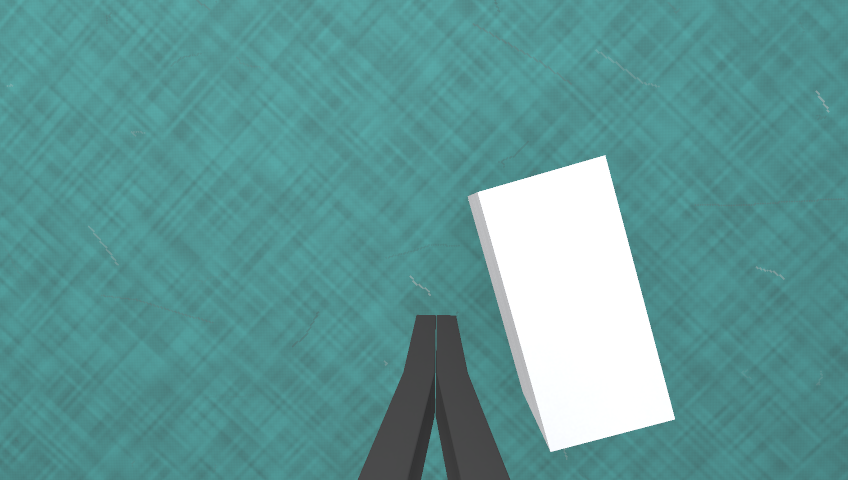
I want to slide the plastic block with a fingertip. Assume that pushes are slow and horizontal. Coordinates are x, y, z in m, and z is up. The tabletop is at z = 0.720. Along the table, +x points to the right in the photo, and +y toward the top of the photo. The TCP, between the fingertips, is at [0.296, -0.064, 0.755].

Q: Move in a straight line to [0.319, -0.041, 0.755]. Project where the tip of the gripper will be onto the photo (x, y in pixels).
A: [523, 250]

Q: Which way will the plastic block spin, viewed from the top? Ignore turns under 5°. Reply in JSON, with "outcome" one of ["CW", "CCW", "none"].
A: {"outcome": "CW"}

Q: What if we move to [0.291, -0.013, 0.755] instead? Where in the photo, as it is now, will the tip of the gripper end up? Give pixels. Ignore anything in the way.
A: [416, 144]

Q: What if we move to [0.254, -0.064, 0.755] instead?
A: [281, 335]

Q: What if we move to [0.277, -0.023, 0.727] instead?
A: [379, 187]

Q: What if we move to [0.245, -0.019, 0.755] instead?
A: [246, 166]

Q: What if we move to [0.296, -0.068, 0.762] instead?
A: [435, 357]
